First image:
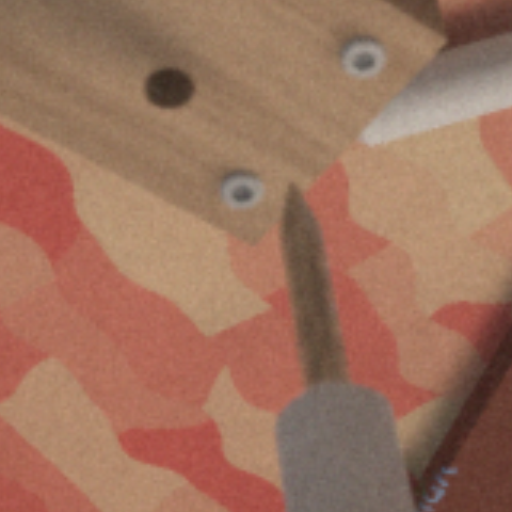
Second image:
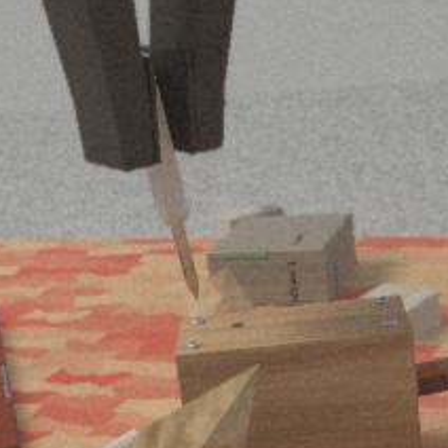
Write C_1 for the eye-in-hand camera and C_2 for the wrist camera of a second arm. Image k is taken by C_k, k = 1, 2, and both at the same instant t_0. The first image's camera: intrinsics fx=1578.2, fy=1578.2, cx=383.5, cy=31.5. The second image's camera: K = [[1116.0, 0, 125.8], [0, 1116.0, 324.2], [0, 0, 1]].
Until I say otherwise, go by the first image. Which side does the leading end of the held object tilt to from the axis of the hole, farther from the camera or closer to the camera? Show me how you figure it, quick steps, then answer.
Leading end at (291, 184)
30 mm back along its center line: (343, 475)
If it were straight, that would be at (315, 451)
The difference has a component of 27.9 px farther from the camera
At about 9.56 px/mm, that's 27.9 / 9.56 = 2.9 mm
Its tail end leans asin(2.9 / 30) = 6° that way, so its leading end points closer to the camera
So: closer
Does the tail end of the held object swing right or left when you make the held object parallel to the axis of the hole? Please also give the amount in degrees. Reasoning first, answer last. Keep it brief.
Leading end at (291, 184)
30 mm back along its center line: (343, 475)
If it were straight, that would be at (315, 451)
The difference has a component of 28.1 px right
At about 14.0 px/mm, that's 28.1 / 14.0 = 2.0 mm
Its tail end leans asin(2.0 / 30) = 4° that way, so its leading end points left
So: left, 4 degrees
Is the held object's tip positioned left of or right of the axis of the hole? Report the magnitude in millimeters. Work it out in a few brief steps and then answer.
Leading end at (291, 184), hole at (169, 88)
Gap along the axis ≈ 9.9 mm
Pushed straight in, it lands at (285, 116)
Its miss has a component of 115.4 px right
Scale that way ≈ 11.07 px/mm
Offset = 115.4 / 11.07 = 10.4 mm
So: right, 10.4 mm
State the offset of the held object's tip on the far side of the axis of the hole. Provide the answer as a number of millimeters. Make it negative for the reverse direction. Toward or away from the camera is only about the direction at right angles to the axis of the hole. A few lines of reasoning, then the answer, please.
The first image: leading end at (291, 184), hole at (169, 88)
The second image: leading end at (197, 301), hole at (238, 325)
Let g be the gap along the axis, d the offset away from the first image's camera, and s the offset to the right in the first image
s ≈ 10.4 mm
In the first image it looks 8.2 mm out along the axis: 0.58 g + 0.81 d - 0.05 s = 8.2
In the second image it looks 8.3 mm out along the axis: 0.94 g + 0.29 d - 0.2 s = 8.3
Solving: g = 9.9 mm, d = 3.7 mm
So: 3.7
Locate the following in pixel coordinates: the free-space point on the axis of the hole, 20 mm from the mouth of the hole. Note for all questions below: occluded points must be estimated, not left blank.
(167, 235)
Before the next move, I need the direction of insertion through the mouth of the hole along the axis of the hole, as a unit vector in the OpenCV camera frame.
[-0.11, -0.55, 0.83]
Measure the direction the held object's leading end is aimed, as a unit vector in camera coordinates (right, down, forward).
[-0.17, -0.63, 0.76]
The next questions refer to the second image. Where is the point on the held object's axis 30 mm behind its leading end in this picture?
(170, 200)
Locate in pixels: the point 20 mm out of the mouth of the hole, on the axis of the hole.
(229, 259)
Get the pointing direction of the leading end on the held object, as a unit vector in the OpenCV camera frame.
[0.27, 0.92, 0.28]
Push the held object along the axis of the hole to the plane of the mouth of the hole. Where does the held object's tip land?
(202, 333)
